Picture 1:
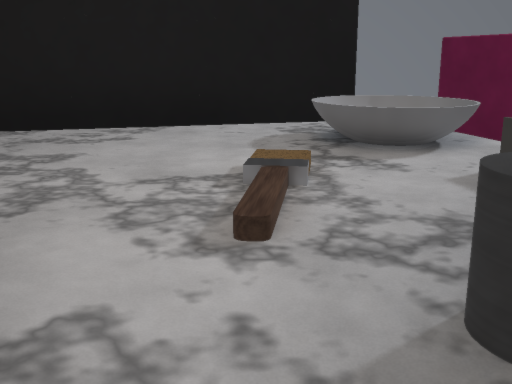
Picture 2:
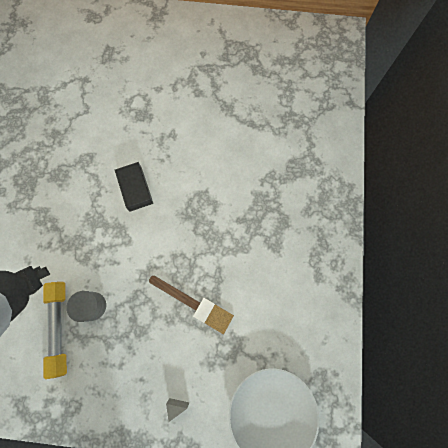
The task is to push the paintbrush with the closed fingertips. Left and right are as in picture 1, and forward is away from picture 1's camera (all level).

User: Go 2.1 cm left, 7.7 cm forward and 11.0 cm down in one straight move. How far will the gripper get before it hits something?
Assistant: All the way
